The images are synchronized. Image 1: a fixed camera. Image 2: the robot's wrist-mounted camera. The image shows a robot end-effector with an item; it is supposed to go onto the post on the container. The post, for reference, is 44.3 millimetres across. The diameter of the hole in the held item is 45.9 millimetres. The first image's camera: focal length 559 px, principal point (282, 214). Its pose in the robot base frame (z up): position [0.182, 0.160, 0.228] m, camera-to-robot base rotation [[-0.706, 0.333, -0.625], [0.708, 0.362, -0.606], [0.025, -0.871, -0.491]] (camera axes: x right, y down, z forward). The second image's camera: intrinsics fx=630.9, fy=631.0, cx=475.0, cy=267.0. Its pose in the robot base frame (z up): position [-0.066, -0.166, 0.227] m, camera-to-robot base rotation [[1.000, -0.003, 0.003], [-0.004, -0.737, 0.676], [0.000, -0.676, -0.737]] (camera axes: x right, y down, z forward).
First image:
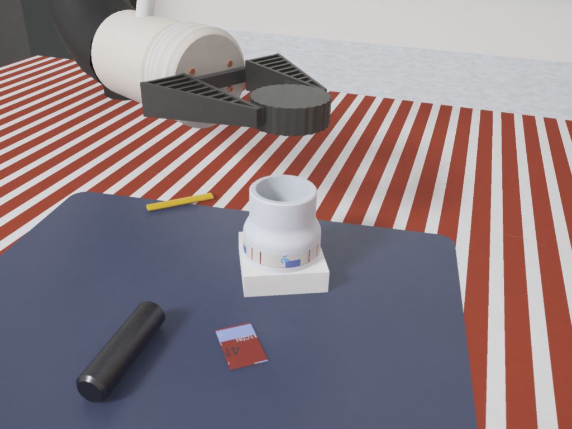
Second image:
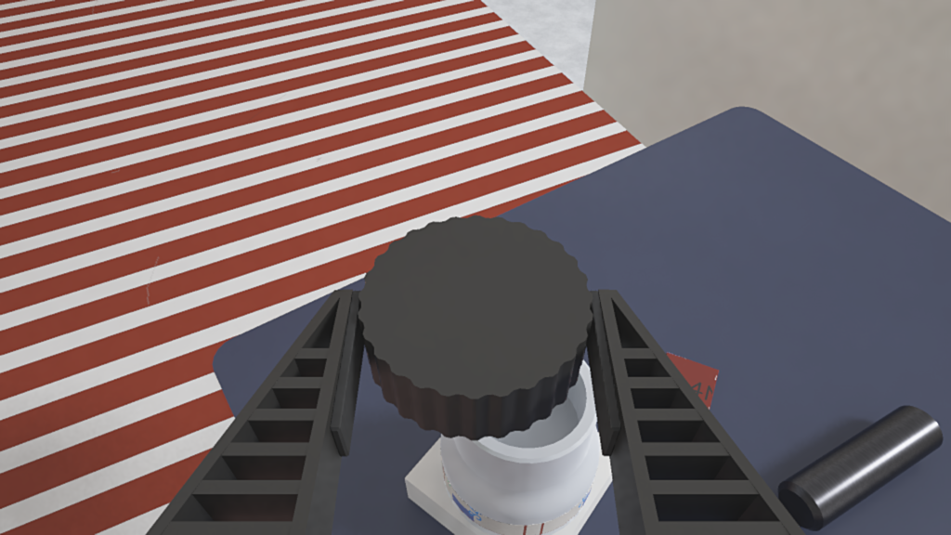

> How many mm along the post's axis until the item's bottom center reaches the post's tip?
39.2 mm
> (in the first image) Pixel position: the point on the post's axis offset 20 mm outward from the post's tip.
(284, 160)
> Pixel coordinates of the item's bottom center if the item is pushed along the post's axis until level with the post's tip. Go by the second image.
(475, 422)
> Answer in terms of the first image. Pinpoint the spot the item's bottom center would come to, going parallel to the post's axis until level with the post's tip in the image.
(288, 177)
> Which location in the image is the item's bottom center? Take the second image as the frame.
(475, 341)
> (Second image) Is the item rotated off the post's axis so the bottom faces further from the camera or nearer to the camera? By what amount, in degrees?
1 degree further
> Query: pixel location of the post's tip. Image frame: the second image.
(525, 391)
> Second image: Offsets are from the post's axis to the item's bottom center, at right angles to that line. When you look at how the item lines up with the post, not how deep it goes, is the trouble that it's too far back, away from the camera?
No
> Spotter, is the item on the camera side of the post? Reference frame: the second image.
Yes
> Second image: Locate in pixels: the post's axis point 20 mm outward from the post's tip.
(529, 352)
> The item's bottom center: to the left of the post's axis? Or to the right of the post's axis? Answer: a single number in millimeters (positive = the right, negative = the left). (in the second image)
-13.9
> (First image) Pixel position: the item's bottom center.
(289, 121)
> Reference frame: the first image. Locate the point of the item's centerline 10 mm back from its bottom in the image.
(290, 106)
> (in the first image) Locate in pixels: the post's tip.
(283, 188)
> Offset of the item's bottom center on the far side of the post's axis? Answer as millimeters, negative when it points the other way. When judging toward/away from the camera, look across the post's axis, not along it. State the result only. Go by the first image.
+17.7
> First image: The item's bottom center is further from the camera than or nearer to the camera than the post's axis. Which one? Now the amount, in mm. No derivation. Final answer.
17.7 mm further
